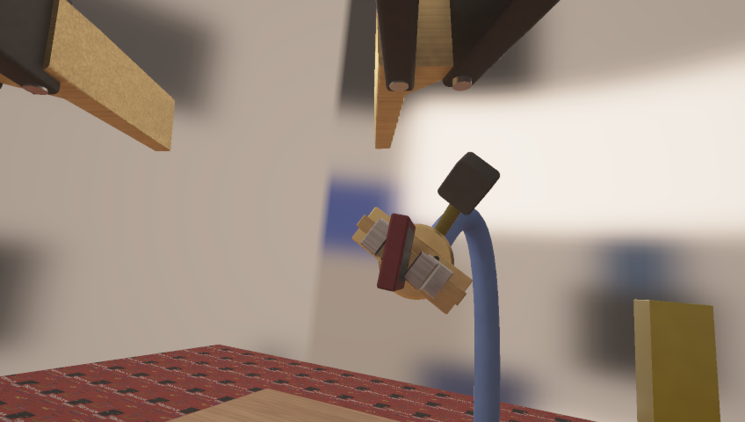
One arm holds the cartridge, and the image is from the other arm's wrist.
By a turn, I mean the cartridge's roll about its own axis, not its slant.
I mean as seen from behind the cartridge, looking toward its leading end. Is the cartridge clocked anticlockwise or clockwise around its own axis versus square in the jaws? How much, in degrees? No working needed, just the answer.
26° clockwise
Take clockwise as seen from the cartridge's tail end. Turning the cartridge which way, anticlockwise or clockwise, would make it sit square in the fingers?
anticlockwise
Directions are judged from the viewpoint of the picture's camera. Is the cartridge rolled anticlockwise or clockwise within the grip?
anticlockwise
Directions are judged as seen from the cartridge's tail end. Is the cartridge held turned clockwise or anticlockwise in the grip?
clockwise
